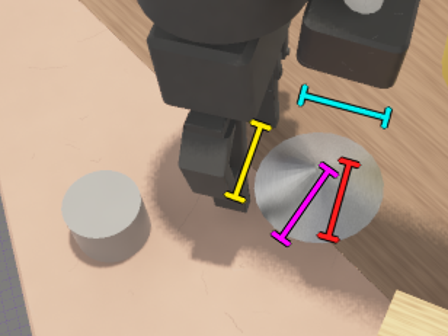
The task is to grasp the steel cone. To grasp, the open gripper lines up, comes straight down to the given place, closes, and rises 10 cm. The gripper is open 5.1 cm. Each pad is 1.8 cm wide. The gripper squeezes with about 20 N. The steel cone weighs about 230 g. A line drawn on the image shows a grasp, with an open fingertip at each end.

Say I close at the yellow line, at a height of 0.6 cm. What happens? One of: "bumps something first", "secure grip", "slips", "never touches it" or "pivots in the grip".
never touches it
